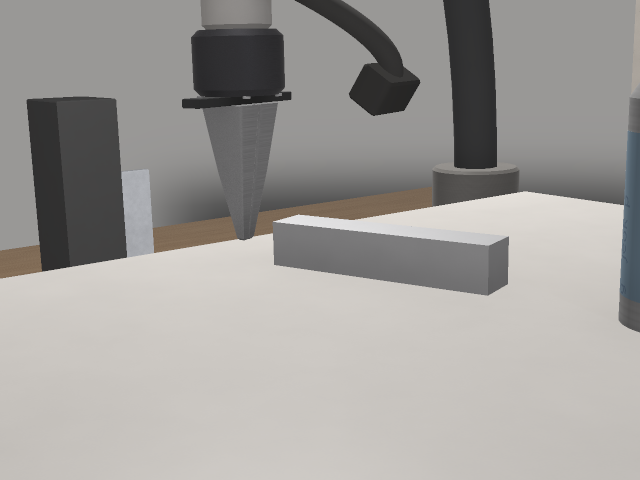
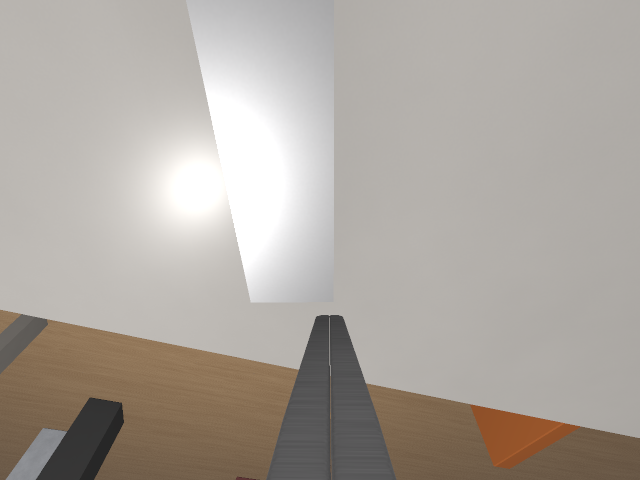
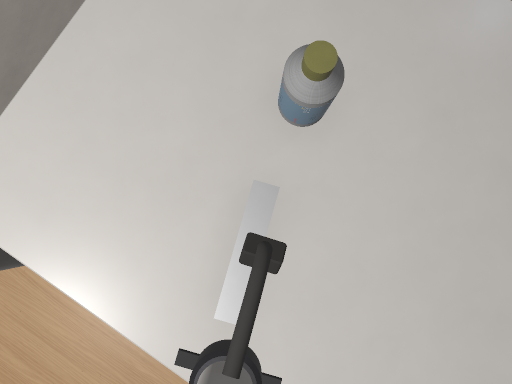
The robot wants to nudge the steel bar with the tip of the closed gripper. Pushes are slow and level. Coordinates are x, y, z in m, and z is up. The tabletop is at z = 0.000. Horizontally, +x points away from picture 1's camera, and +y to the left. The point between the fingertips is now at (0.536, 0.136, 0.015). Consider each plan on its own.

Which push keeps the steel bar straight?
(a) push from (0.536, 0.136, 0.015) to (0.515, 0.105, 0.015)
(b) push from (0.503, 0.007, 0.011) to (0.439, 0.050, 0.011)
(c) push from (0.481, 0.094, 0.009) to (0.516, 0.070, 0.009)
(a)

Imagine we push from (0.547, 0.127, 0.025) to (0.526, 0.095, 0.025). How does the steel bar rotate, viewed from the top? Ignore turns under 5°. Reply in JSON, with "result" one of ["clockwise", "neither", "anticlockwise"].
{"result": "neither"}

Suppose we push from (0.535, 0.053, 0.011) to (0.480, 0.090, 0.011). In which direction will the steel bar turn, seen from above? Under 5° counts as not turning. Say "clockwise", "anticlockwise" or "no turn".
anticlockwise

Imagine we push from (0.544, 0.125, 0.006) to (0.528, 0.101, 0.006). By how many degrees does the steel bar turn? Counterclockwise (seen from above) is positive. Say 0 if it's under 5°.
0
